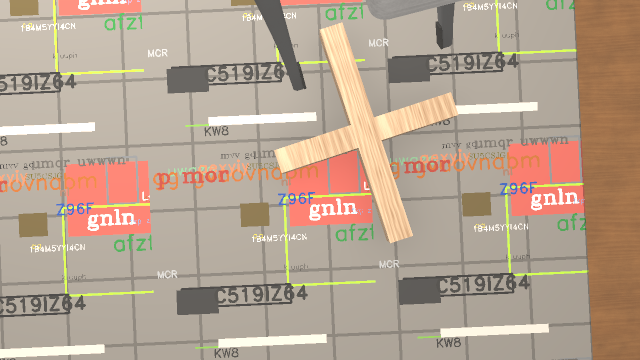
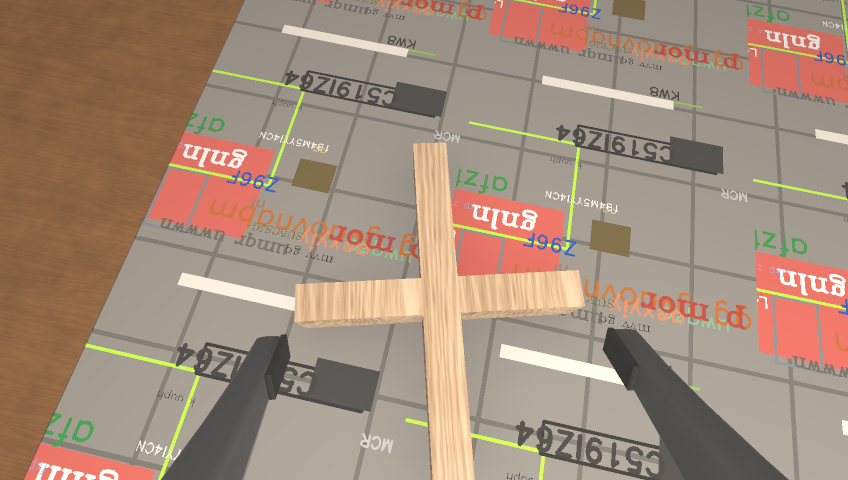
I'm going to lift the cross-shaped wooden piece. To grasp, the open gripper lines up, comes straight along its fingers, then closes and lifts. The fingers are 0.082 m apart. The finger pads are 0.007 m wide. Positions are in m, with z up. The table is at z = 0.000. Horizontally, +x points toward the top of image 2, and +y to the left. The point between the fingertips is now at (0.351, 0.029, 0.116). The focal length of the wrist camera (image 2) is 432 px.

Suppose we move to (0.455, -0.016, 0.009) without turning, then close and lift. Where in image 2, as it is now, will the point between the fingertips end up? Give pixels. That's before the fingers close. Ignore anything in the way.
(508, 174)

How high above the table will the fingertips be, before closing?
0.009 m

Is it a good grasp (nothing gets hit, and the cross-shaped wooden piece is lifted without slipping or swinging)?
No
